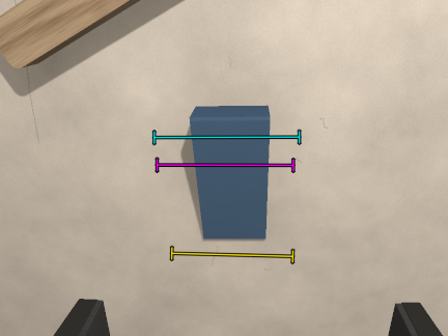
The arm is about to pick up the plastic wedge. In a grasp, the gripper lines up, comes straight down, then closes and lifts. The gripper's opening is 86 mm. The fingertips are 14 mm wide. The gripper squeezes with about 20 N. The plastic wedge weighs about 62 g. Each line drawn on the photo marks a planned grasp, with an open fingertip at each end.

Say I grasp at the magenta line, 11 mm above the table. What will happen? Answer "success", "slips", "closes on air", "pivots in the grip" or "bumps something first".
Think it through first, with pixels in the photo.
Open fingertips: [157, 164] and [293, 165]
Way in: clear.
The fingers overlap it by 11 mm from their tips.
Width at the pads: 44 mm
Once gripped, the pads press on it head-on.
Weight: about 62 g
Center of mass: [232, 163], 0 mm horizontally from the middle of where it's gripped
The pads can hold that.
Answer: success
